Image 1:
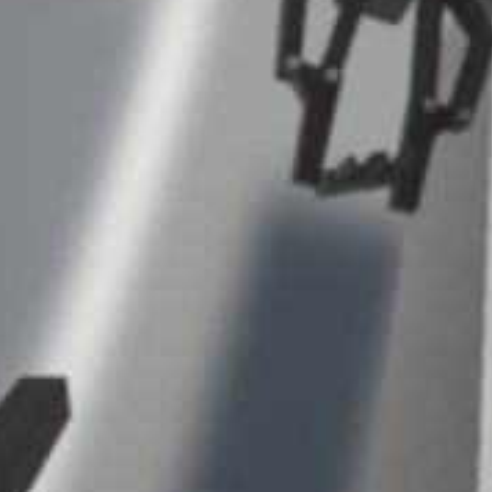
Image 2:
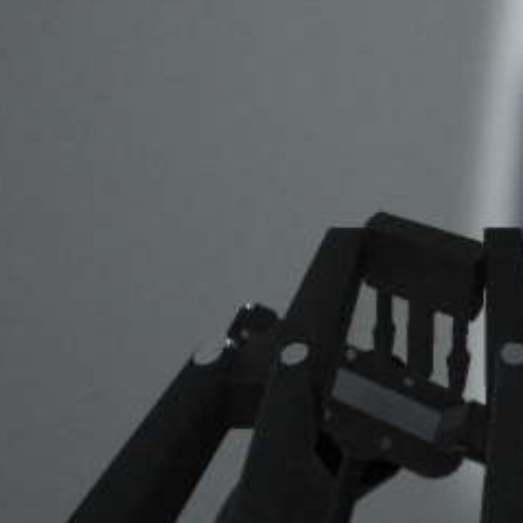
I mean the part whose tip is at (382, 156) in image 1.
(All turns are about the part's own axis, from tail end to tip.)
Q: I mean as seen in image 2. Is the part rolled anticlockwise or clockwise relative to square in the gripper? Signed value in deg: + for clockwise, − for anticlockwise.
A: 23
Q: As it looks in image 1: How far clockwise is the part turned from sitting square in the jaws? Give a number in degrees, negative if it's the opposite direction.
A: -23
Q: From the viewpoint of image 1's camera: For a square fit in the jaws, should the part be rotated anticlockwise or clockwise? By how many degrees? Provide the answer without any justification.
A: 23° clockwise
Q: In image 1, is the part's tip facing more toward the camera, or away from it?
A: Toward
